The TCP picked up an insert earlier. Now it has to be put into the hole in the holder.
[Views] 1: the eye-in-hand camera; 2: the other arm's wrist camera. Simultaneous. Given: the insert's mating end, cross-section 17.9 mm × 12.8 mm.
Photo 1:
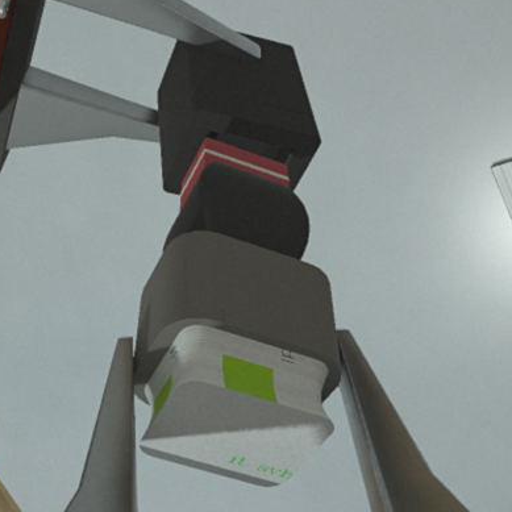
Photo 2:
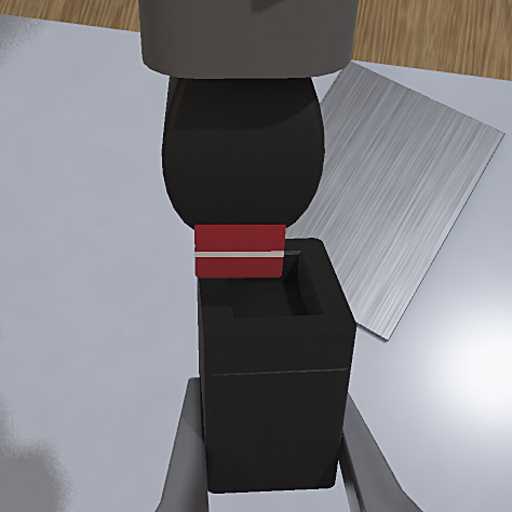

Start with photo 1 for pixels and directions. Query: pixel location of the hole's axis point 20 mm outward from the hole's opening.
(251, 228)

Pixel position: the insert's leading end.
(233, 172)

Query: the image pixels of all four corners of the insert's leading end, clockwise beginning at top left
(207, 137), (284, 164), (258, 205), (184, 180)

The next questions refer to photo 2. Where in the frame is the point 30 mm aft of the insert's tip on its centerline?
(241, 60)

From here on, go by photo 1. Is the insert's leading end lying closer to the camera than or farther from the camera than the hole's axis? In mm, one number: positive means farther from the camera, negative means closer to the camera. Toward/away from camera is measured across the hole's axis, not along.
-8.2

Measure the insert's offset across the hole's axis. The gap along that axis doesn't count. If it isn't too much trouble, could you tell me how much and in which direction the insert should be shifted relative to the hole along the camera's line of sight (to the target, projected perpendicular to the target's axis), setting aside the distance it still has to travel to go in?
8.2 mm away from the camera

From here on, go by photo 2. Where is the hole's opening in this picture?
(268, 281)

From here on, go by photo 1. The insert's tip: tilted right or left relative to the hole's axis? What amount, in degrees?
right, 6°

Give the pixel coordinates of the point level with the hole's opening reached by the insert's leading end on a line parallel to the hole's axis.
(228, 138)

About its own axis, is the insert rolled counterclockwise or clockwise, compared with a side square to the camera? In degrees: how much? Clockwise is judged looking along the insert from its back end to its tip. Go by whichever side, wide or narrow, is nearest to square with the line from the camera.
clockwise, 24°

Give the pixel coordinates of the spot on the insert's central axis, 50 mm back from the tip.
(233, 370)

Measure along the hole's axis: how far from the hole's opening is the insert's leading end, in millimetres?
11.1 mm

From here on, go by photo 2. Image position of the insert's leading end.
(236, 243)

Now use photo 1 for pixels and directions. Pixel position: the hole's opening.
(240, 165)

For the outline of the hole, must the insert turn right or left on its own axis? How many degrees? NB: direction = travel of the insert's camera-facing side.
left, 3°

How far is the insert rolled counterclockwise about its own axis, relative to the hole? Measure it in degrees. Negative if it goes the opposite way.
-3

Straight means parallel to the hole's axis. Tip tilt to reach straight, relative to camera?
3° toward the camera.

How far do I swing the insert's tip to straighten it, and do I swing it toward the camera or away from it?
3°, toward the camera

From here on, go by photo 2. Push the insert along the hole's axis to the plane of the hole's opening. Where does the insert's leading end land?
(235, 300)

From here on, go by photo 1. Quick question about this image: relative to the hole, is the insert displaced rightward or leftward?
It's displaced leftward.

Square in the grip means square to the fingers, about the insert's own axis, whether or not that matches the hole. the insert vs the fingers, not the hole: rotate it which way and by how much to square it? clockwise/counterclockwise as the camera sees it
counterclockwise, 21°

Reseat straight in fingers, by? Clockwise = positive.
-21°

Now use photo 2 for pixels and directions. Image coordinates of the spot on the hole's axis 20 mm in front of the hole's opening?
(273, 177)

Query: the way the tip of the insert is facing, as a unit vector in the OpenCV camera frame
[0.01, 0.79, 0.62]

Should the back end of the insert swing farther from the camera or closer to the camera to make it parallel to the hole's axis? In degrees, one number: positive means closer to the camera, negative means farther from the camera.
-6

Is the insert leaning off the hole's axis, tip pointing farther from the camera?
yes
